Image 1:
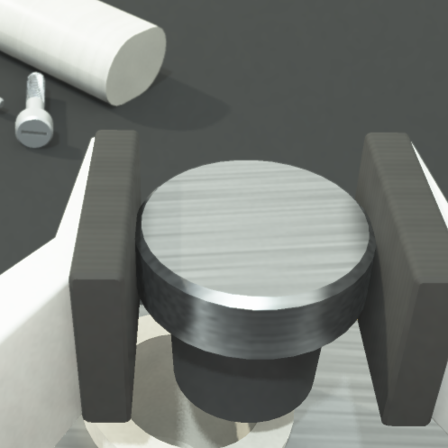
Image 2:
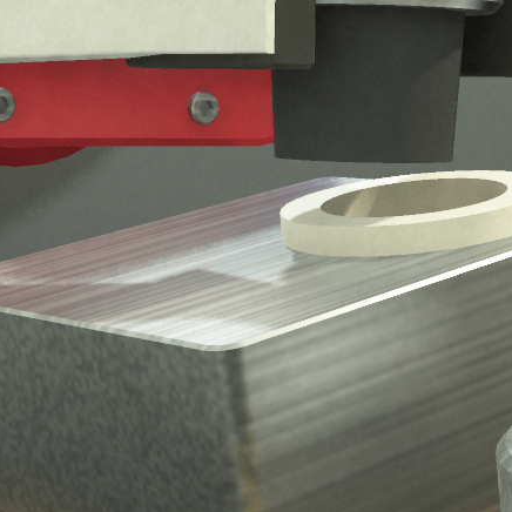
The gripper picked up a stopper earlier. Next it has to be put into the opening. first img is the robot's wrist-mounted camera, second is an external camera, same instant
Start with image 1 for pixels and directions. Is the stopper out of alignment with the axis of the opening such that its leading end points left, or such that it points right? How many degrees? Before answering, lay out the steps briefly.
Leading end at [243, 366]
20 mm back along its center line: [251, 263]
If it were straight, that would be at [277, 264]
The difference has a component of 25.1 px left
At about 7.46 px/mm, that's 25.1 / 7.46 = 3.4 mm
Its back end leans asin(3.4 / 20) = 10° that way, so its leading end points right
So: 10 deg right
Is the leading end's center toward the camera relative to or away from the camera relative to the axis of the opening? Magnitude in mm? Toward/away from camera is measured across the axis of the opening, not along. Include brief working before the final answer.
Image 1: leading end at [243, 366], opening at [189, 387]
Image 2: leading end at [363, 158], opening at [413, 196]
Let g be the gap along the axis, d the offset away from image 1's camera, and s the offset to the right in image 1
s ≈ 6.8 mm
In image 1 it looks 5.2 mm out along the axis: 0.68 g + 0.73 d - 0.03 s = 5.2
In image 2 it looks 5.0 mm out along the axis: 0.98 g - 0.16 d - 0.07 s = 5.0
Solving: g = 5.9 mm, d = 1.9 mm
So: 1.9 mm away
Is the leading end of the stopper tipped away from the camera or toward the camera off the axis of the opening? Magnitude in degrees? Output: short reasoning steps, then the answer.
Leading end at [243, 366]
20 mm back along its center line: [251, 263]
If it were straight, that would be at [277, 264]
The difference has a component of 4.7 px toward the camera
At about 4.46 px/mm, that's 4.7 / 4.46 = 1.1 mm
Its back end leans asin(1.1 / 20) = 3° that way, so its leading end points away from the camera
So: 3 deg away
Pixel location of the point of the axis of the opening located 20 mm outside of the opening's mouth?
[216, 290]
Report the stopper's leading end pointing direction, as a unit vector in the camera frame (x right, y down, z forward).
[0.00, 0.81, 0.59]
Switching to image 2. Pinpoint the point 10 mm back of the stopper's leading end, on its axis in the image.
[365, 72]
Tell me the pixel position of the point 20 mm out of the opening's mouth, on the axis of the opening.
[397, 29]
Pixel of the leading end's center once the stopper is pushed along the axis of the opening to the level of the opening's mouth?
[368, 208]
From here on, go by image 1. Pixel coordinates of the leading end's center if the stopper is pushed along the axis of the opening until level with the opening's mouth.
[234, 393]
